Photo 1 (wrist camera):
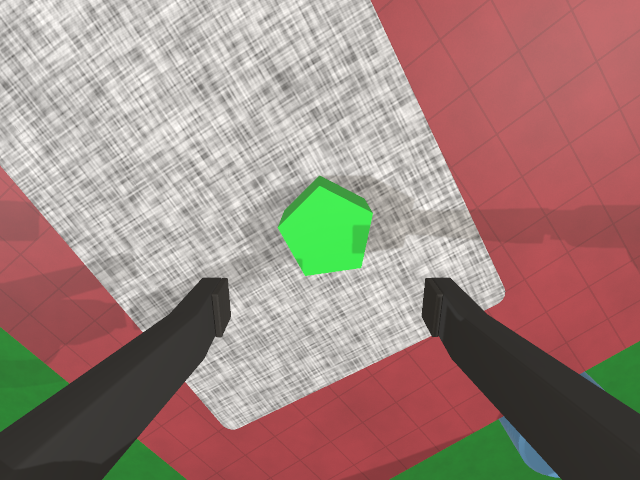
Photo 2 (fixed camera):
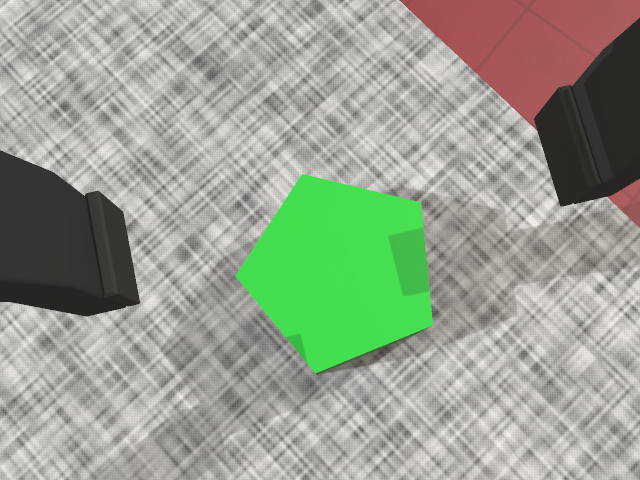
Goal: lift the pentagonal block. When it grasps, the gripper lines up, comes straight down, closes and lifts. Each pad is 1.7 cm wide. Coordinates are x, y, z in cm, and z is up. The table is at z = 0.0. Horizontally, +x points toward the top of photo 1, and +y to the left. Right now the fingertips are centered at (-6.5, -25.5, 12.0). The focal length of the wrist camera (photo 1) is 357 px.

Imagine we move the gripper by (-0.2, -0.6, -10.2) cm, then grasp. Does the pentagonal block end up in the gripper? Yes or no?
Yes

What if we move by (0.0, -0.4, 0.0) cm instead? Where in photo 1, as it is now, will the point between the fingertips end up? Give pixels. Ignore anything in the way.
(337, 297)

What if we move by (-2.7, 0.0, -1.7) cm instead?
(325, 332)

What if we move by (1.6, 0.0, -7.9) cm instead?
(324, 210)
